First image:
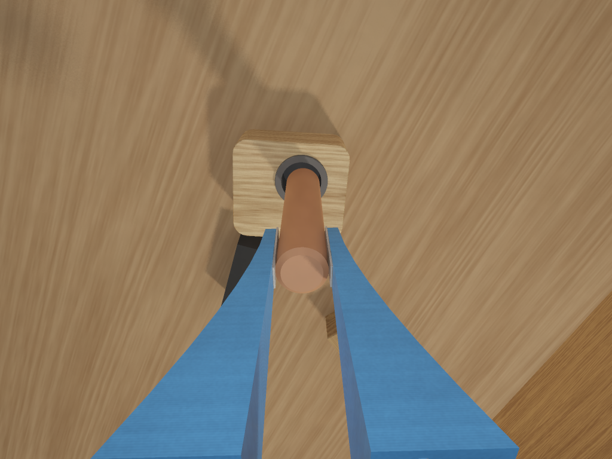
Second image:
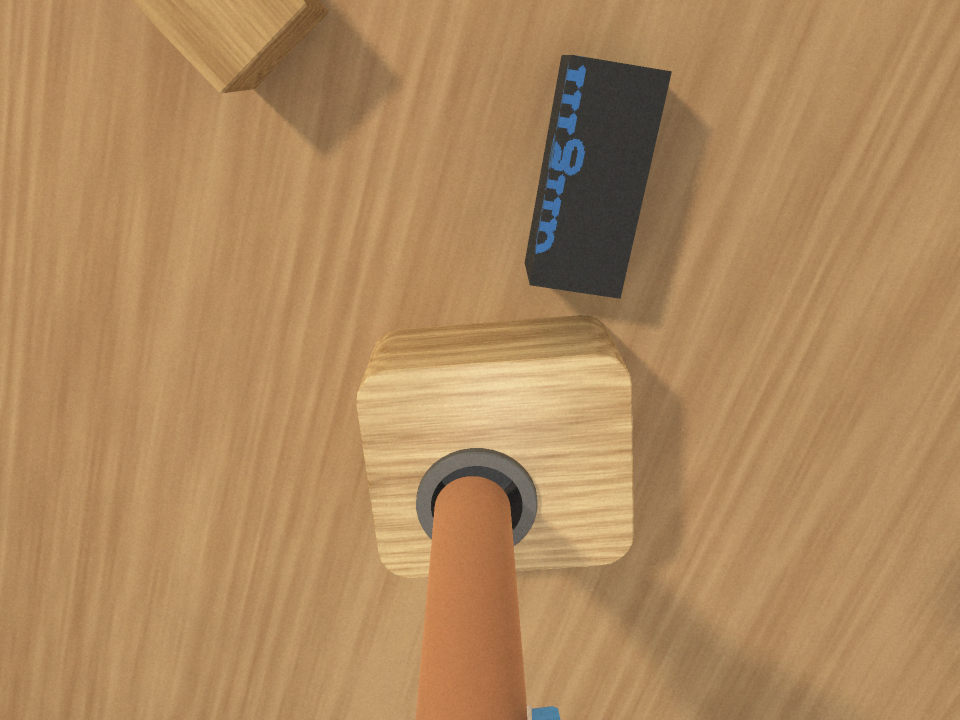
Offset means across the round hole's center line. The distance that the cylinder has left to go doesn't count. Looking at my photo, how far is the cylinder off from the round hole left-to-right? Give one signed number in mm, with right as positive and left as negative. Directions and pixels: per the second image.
-1.1 mm
